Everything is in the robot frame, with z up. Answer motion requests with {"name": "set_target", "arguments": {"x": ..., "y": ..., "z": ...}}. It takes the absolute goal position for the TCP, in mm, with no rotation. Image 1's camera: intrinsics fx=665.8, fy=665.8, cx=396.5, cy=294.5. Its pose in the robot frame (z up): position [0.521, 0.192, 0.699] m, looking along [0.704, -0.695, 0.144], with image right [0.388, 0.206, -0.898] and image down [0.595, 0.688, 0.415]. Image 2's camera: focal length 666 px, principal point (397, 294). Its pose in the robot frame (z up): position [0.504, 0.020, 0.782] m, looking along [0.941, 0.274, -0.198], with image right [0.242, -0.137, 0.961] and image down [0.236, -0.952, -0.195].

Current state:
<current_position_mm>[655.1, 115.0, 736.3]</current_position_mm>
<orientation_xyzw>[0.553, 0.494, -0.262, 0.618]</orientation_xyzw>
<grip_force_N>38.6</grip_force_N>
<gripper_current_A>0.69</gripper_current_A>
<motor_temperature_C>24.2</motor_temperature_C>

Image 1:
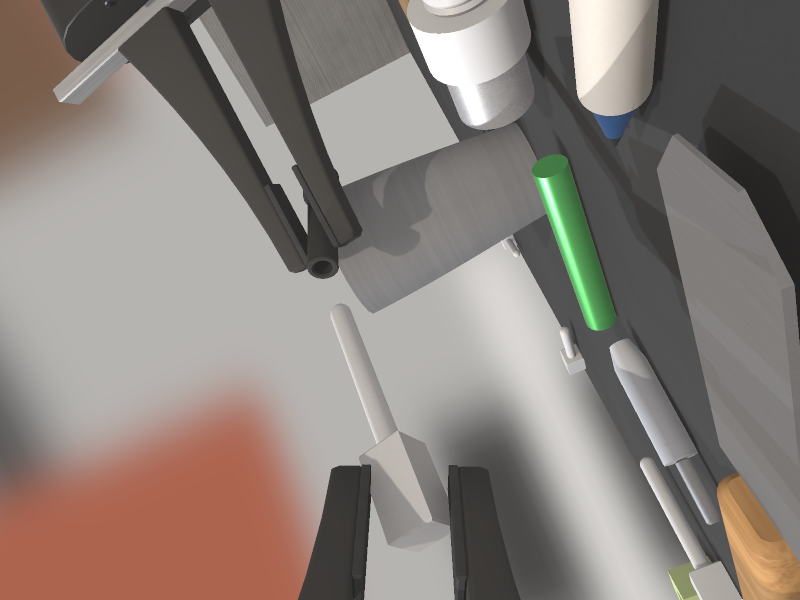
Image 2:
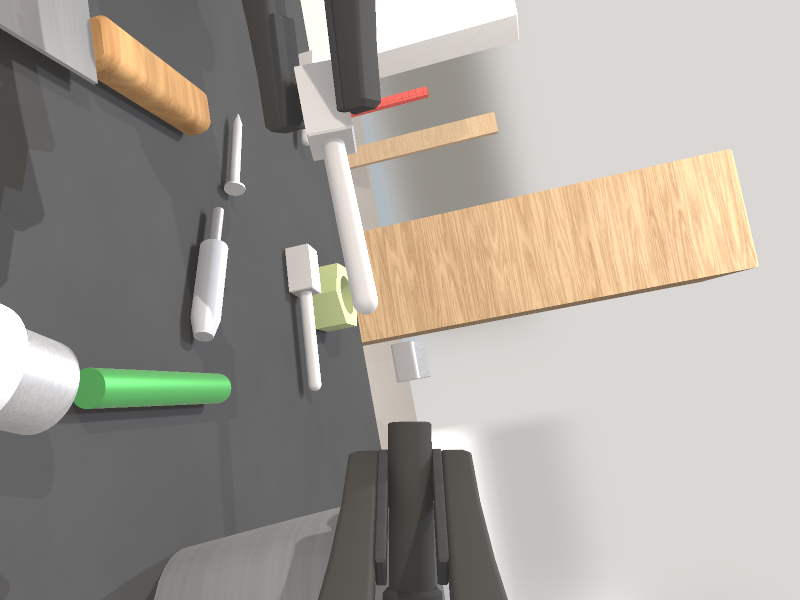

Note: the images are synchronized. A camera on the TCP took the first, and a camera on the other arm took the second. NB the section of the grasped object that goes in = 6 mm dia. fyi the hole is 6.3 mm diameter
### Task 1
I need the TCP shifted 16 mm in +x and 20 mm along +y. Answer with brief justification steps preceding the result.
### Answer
Now at [655.1, 115.0, 736.3]
Move by [16.0, 20.0, 0.0]
x: 655.1 + 16.0 = 671.1
y: 115.0 + 20.0 = 135.0
z: 736.3 + 0.0 = 736.3
Answer: {"name": "set_target", "arguments": {"x": 671.1, "y": 135.0, "z": 736.3}}
